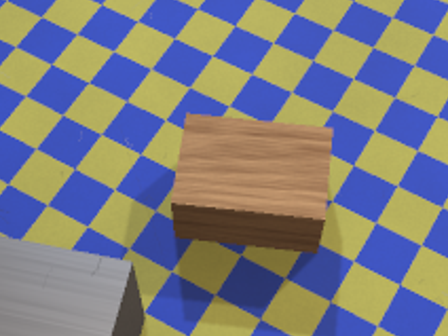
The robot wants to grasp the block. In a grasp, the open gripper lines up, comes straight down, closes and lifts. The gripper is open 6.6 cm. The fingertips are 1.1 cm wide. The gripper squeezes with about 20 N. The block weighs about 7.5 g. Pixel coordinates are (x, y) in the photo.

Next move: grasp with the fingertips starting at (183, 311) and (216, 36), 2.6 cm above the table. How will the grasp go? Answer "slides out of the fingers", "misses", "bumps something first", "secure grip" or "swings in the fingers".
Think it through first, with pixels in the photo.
Way in: clear.
Between the pads: nothing. They close 1.0 cm short of it.
Answer: misses
